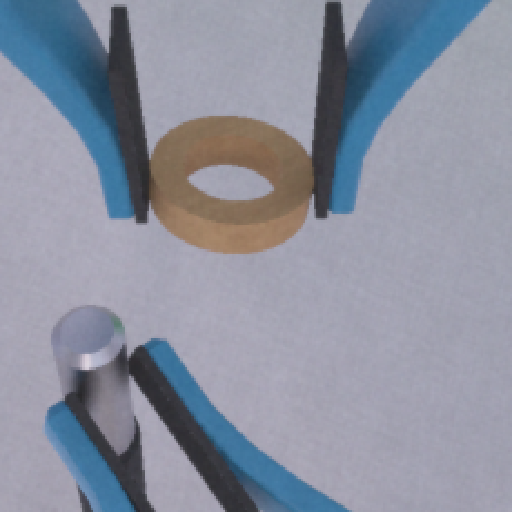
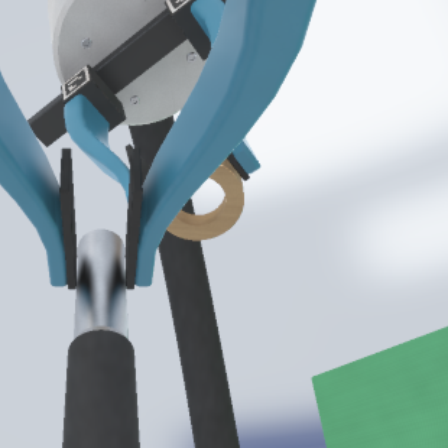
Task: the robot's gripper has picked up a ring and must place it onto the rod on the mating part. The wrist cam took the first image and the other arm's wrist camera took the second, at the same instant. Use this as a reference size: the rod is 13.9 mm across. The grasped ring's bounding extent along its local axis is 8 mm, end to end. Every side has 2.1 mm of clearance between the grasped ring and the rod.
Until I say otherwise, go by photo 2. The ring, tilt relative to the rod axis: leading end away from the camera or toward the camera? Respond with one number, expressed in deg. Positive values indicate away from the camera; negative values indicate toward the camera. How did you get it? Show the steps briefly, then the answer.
Leading end at [197, 201]
10 mm back along its center line: [197, 187]
If it were straight, that would be at [193, 185]
The difference has a component of 2.3 px away from the camera
At about 2.53 px/mm, that's 2.3 / 2.53 = 0.9 mm
Its tail end leans asin(0.9 / 10) = 5° that way, so its leading end points toward the camera
Answer: -5
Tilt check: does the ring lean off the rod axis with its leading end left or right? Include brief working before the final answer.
Leading end at [197, 201]
10 mm back along its center line: [197, 187]
If it were straight, that would be at [193, 185]
The difference has a component of 3.8 px right
At about 2.99 px/mm, that's 3.8 / 2.99 = 1.3 mm
Its tail end leans asin(1.3 / 10) = 7° that way, so its leading end points left
Answer: left
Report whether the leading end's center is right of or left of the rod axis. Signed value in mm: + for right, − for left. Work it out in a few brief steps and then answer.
Leading end at [197, 201], rod at [101, 244]
Gap along the axis ≈ 19.2 mm
Pushed straight on, it lands at [205, 236]
Its miss has a component of 104.4 px right
Scale that way ≈ 3.32 px/mm
Offset = 104.4 / 3.32 = 31.4 mm
Answer: 31.4
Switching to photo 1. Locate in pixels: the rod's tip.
[87, 330]
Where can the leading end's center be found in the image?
[229, 196]
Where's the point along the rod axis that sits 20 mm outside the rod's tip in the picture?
[77, 270]
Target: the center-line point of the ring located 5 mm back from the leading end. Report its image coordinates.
[231, 176]
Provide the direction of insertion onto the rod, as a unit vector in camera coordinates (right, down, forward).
[-0.04, 0.64, 0.77]
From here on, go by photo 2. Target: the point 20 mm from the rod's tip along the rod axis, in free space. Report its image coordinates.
[101, 208]
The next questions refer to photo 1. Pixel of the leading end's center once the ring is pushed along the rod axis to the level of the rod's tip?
[226, 256]
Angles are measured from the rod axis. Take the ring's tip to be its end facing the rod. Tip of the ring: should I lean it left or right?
Right.
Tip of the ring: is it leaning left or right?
Left.
